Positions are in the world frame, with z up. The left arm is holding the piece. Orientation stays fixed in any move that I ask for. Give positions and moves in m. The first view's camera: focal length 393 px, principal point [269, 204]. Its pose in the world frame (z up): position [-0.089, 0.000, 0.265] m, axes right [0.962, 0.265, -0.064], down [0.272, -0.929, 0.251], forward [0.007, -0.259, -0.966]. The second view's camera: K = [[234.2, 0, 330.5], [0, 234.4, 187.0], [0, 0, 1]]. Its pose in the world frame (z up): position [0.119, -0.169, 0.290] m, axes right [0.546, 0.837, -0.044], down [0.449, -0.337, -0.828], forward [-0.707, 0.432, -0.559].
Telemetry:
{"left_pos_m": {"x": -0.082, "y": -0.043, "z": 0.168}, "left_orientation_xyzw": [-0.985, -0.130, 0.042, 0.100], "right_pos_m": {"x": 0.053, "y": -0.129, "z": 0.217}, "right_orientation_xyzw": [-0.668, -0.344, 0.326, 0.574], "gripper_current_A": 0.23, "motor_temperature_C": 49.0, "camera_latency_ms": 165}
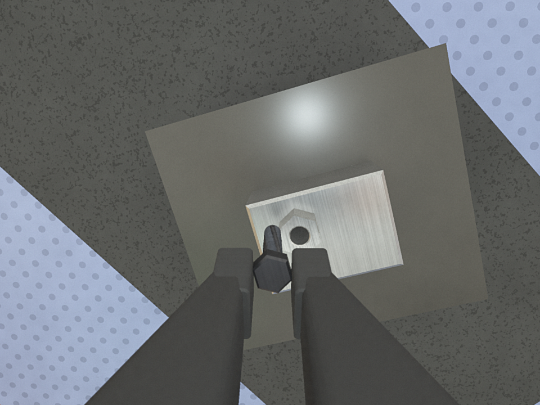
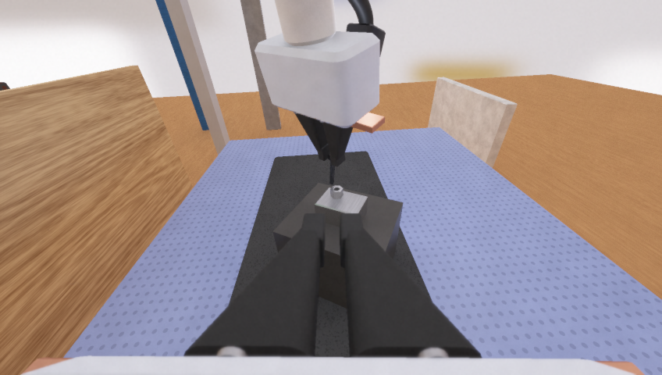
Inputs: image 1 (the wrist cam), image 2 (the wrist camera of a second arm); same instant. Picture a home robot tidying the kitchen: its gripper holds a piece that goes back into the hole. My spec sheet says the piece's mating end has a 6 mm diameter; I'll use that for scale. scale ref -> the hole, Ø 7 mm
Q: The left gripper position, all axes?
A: {"x": -0.082, "y": -0.043, "z": 0.168}

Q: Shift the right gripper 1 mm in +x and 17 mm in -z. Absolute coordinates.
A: {"x": 0.054, "y": -0.129, "z": 0.200}

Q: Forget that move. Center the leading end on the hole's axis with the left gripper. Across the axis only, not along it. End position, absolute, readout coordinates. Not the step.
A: {"x": -0.072, "y": -0.043, "z": 0.168}
